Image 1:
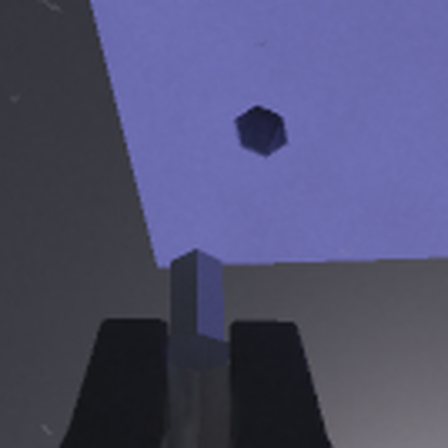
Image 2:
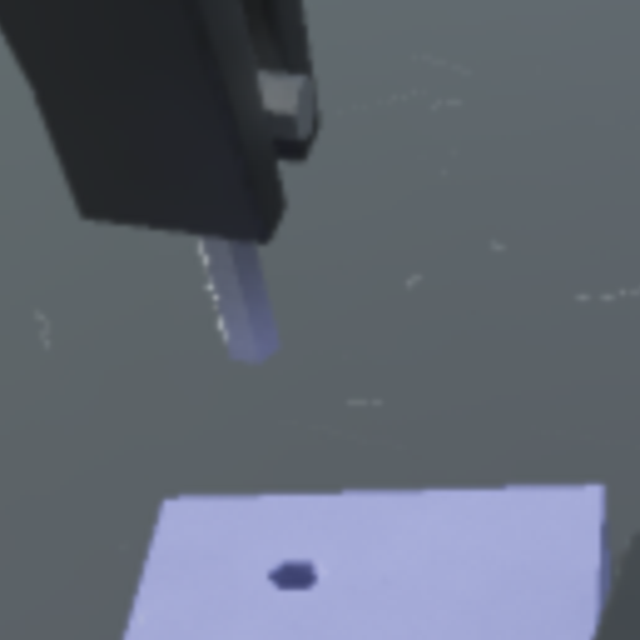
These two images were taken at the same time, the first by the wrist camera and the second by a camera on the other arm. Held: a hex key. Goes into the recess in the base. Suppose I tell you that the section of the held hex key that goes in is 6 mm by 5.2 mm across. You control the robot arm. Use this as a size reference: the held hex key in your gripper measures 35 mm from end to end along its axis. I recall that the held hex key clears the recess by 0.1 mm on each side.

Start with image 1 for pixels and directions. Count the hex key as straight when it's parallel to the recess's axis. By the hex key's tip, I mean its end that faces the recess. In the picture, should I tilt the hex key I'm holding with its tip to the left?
No

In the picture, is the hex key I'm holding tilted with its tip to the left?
Yes

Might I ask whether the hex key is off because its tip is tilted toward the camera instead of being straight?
No

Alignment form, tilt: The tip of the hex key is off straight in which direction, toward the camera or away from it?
The tip is off straight by 9.1° away from the camera.

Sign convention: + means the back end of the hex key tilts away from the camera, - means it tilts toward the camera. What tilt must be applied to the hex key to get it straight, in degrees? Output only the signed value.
+9.1

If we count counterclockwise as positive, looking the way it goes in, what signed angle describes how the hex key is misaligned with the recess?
-12.1°

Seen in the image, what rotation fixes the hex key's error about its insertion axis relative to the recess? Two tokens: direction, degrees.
anticlockwise 12.1
